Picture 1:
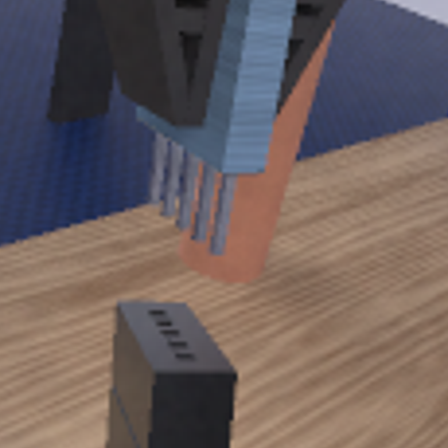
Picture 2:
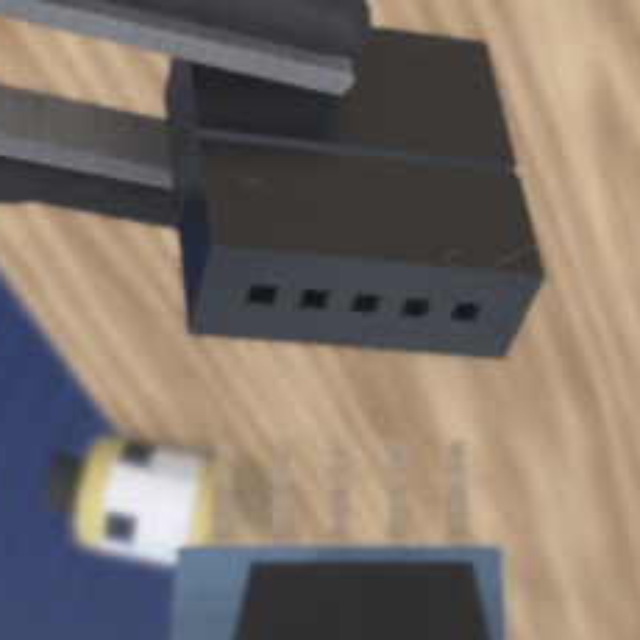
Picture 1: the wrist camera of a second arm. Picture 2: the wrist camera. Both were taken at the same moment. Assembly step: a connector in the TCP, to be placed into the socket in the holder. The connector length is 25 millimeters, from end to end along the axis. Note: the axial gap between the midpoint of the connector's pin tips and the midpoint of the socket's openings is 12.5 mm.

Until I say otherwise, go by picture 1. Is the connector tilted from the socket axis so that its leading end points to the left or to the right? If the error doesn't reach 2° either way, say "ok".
Left
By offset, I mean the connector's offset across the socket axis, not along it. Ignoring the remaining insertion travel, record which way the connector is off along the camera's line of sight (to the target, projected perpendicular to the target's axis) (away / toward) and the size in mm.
Toward, 4 mm
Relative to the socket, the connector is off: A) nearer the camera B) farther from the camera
A
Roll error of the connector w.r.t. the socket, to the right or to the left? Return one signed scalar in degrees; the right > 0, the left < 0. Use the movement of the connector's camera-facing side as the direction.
15
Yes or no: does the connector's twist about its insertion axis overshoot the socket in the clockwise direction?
No
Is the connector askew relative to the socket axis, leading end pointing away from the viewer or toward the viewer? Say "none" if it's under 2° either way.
Away
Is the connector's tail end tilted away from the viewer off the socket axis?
No
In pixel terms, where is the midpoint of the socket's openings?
(171,333)
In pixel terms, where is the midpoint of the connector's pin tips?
(182,227)
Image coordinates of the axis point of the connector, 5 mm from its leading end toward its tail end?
(189,180)
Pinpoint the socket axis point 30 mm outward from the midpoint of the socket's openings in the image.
(195,48)
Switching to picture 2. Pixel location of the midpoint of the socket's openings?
(366,306)
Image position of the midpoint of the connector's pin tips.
(340,446)
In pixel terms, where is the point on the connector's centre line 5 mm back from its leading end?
(340,514)
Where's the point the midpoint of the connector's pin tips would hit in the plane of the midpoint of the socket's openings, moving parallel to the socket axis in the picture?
(316,294)
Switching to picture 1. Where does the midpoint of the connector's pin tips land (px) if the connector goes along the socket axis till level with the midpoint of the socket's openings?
(172,344)
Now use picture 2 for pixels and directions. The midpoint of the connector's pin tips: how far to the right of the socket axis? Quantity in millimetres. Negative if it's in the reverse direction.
-3
